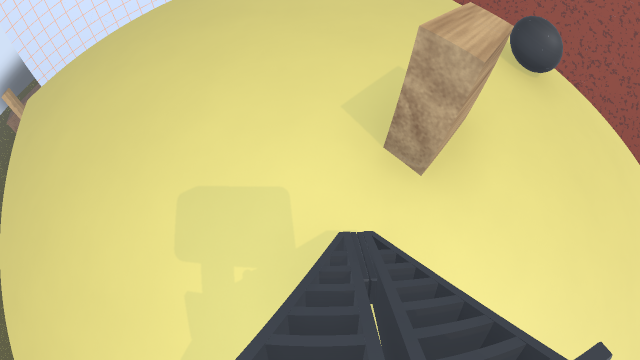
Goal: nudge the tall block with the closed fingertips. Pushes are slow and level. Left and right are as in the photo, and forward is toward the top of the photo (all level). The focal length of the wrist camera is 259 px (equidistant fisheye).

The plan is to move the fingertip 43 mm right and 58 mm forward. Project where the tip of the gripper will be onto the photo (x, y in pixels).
(427, 132)

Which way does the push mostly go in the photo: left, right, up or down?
up

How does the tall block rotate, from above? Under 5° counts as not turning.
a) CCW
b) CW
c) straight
c

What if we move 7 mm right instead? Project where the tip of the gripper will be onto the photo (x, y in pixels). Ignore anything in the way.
(371, 242)
